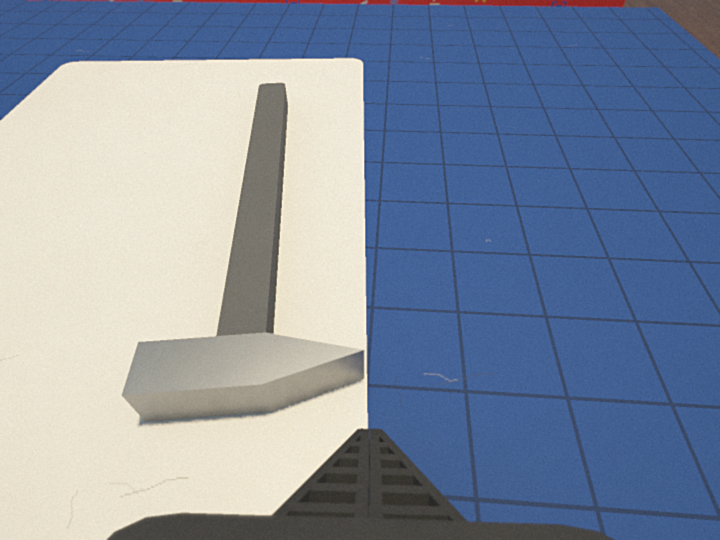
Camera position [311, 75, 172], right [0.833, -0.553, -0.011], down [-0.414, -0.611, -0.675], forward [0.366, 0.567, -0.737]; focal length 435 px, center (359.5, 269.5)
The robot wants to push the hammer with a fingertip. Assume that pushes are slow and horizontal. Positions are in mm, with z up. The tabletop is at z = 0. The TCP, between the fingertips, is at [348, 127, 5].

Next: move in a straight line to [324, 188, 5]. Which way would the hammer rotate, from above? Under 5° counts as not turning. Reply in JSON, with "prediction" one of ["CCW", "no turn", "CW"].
{"prediction": "no turn"}

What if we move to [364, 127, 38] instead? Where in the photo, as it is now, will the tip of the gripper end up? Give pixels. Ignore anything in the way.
[409, 376]
